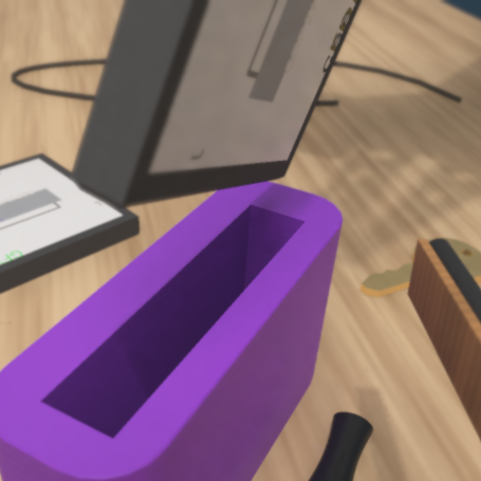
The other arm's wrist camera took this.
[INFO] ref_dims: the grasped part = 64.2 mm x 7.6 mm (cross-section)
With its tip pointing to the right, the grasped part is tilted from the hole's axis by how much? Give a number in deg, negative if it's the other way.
-19
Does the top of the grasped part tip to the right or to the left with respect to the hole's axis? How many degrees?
19° right
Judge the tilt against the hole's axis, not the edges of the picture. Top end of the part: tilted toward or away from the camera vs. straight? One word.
away
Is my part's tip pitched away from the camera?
No.
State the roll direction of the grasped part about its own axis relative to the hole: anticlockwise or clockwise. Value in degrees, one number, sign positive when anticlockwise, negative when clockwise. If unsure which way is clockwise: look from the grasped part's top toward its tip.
2
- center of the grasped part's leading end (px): [204, 183]
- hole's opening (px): [198, 294]
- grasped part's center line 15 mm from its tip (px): [239, 94]
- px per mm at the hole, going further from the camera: 3.3
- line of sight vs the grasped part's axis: 77°
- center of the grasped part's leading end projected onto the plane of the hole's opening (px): [200, 294]
